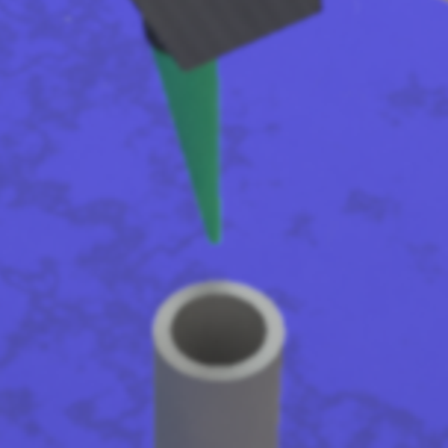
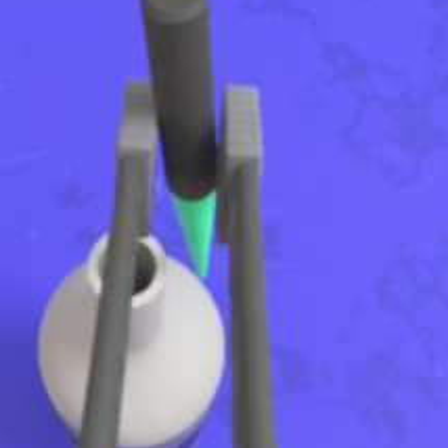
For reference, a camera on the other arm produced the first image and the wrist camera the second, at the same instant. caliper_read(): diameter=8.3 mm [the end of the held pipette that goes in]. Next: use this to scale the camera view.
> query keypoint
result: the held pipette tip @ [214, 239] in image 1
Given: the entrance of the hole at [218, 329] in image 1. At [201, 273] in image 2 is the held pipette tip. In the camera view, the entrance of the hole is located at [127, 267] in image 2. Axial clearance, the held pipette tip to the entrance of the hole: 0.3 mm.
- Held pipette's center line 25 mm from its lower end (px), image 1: [194, 108]
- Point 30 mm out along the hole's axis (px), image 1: [223, 149]
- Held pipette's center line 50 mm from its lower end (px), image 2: [188, 143]
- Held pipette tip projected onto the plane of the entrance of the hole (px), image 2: [201, 274]
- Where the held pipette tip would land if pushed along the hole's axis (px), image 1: [214, 241]
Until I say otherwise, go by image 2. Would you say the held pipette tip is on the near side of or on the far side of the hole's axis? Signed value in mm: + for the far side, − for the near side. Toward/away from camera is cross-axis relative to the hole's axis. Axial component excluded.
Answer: -0.3
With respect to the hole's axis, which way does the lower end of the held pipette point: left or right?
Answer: Right
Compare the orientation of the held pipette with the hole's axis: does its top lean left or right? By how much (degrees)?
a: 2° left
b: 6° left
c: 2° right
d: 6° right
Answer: b
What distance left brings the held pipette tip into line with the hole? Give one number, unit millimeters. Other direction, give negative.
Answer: 15.0
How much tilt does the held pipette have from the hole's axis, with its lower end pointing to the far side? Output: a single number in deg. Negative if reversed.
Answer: -7
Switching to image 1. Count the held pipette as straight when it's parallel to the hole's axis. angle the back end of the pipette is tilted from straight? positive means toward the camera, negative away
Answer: +6°
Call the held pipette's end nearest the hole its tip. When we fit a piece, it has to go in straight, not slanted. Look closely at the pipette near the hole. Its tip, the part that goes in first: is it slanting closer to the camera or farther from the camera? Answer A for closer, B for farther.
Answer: B
